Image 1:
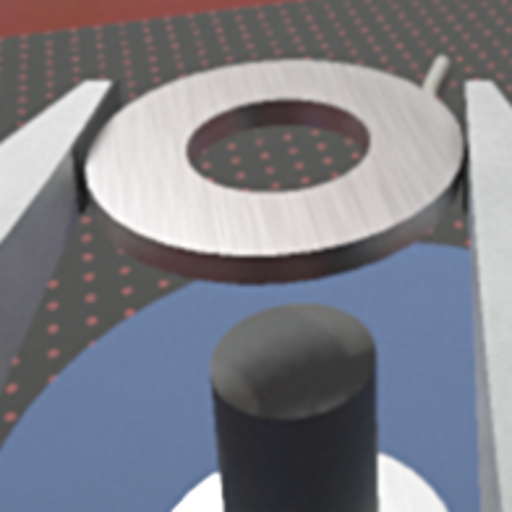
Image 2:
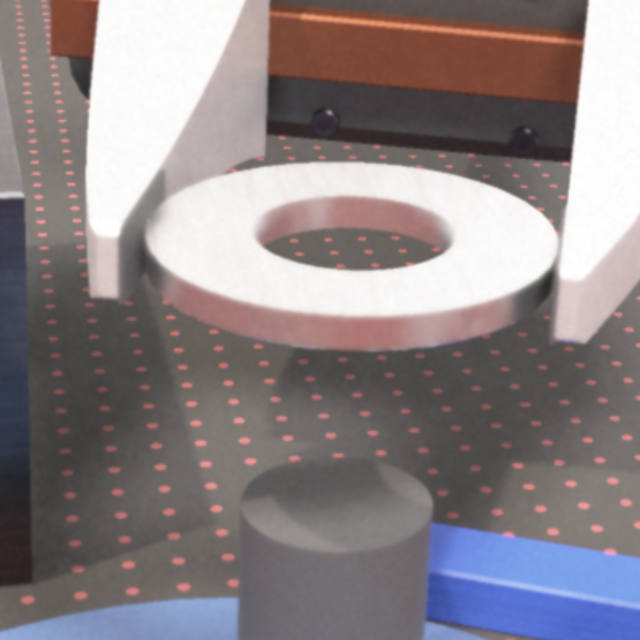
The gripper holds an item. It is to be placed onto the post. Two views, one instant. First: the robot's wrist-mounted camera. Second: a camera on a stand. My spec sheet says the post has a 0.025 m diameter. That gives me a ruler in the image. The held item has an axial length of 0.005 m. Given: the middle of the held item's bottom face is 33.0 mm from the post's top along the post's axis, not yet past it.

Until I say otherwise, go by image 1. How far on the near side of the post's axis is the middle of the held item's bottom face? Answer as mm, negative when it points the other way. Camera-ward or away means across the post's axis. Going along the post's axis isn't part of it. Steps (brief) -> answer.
Image 1: lower end at (280, 171), post at (294, 356)
Image 2: lower end at (353, 265), post at (337, 502)
Let g be the gap along the axis, d the offset away from image 1's camera, and s the offset to the right in image 1
s ≈ -0.7 mm
In image 1 it looks 24.2 mm out along the axis: 0.77 g + 0.64 d = 24.2
In image 2 it looks 29.5 mm out along the axis: 0.87 g - 0.5 d - 0.01 s = 29.5
Solving: g = 32.9 mm, d = -1.8 mm
=> 1.8
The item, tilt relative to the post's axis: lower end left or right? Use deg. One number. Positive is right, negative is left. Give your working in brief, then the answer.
Lower end at (280, 171)
10 mm back along its center line: (278, 107)
If it were straight, that would be at (277, 106)
The difference has a component of 0.9 px right
At about 7.41 px/mm, that's 0.9 / 7.41 = 0.1 mm
Its top leans asin(0.1 / 10) = 1° that way, so its lower end points left
=> -1
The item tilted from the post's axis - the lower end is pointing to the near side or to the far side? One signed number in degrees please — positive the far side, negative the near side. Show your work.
If it were straight, the item would be seen about 59° from end-on
It's seen about 59° from end-on
Its top leans 59 - 59 = 0°
=> 0
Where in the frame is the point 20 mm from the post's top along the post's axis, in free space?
(288, 243)
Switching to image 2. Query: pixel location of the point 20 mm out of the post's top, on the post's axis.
(343, 364)
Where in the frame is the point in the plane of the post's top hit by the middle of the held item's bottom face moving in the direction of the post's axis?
(342, 495)
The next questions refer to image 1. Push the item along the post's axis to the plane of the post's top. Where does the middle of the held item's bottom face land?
(289, 364)
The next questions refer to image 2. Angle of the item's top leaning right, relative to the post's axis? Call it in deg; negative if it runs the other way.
-1
